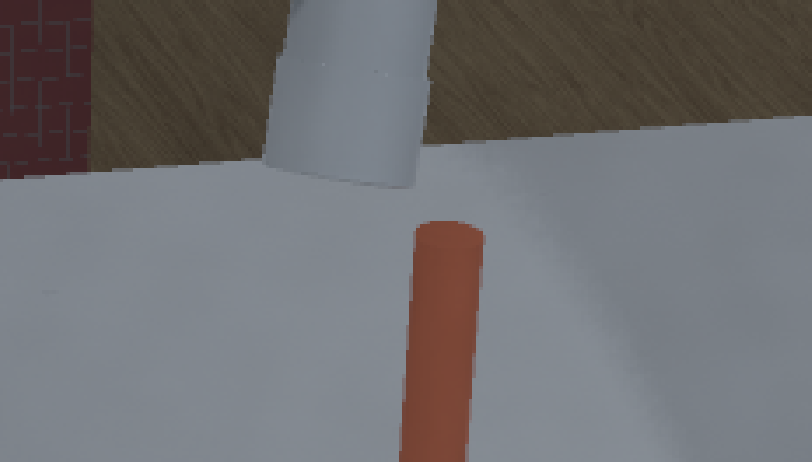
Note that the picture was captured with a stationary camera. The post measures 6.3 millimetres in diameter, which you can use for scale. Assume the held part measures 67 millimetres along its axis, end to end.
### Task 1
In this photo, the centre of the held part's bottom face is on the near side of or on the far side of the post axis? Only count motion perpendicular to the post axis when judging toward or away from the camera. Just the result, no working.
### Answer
far side
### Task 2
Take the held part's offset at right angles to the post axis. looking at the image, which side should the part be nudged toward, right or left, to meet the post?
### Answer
right
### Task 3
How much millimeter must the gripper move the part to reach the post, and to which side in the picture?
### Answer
10.4 mm to the right
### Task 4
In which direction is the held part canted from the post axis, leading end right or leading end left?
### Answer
left
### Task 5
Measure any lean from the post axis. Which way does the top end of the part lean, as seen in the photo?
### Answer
Right
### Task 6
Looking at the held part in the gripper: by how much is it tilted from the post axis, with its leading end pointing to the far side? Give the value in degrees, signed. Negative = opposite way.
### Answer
-21
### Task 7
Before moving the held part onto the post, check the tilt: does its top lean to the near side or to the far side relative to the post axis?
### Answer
far side
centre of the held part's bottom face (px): (338,176)
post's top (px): (449,234)
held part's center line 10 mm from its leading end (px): (355,65)
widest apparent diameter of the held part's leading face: 153 px
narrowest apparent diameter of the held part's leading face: 8 px
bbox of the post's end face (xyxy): [415, 220, 484, 249]
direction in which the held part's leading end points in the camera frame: [-0.16, 0.97, 0.20]
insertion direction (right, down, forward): [-0.09, 0.84, 0.54]
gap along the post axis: 4.0 mm
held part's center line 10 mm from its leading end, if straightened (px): (344,72)
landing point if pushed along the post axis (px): (336,217)
